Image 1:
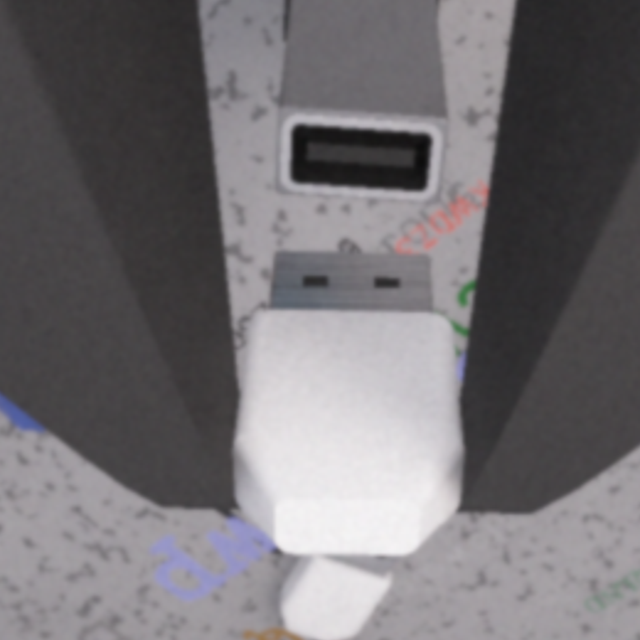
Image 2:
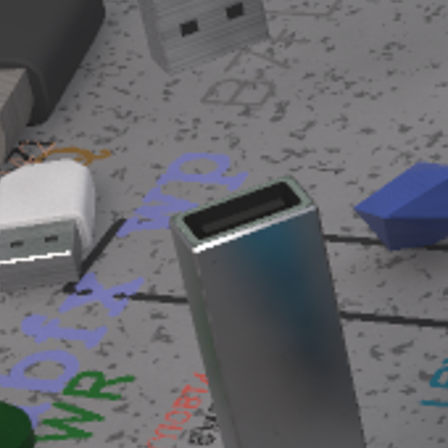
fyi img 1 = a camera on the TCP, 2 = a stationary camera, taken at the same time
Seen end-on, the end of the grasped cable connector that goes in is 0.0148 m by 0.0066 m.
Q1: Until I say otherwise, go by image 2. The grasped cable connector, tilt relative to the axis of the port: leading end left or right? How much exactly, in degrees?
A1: 0 deg
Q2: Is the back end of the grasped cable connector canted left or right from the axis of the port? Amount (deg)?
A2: 0 deg
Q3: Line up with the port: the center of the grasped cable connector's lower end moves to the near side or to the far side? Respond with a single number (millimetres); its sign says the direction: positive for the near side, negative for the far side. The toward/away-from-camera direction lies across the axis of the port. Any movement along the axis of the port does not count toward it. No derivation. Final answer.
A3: +0.6
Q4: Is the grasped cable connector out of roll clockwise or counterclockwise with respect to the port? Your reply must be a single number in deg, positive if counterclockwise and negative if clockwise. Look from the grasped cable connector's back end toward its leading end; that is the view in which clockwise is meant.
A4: +3
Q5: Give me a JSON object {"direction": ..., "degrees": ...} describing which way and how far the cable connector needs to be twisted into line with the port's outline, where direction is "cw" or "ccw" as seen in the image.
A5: {"direction": "cw", "degrees": 3}
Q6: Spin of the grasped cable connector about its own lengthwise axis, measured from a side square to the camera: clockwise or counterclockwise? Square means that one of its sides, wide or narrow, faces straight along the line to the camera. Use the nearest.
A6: Counterclockwise
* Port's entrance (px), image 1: (360, 158)
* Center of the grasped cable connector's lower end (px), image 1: (351, 280)
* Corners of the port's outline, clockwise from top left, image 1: (291, 122), (434, 132), (427, 192), (288, 183)
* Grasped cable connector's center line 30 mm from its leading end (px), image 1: (348, 482)
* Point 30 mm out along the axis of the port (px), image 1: (359, 306)
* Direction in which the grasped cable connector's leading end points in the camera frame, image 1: [-0.01, -0.62, 0.78]
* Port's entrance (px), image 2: (242, 210)
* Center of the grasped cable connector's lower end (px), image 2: (210, 48)
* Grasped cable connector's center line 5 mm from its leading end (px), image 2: (203, 14)
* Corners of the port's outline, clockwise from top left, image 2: (180, 217), (284, 180), (304, 203), (198, 241)
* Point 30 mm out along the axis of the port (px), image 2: (198, 15)
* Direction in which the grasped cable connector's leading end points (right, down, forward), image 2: [0.14, 0.77, 0.62]
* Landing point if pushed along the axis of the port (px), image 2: (245, 207)
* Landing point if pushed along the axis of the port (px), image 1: (353, 161)
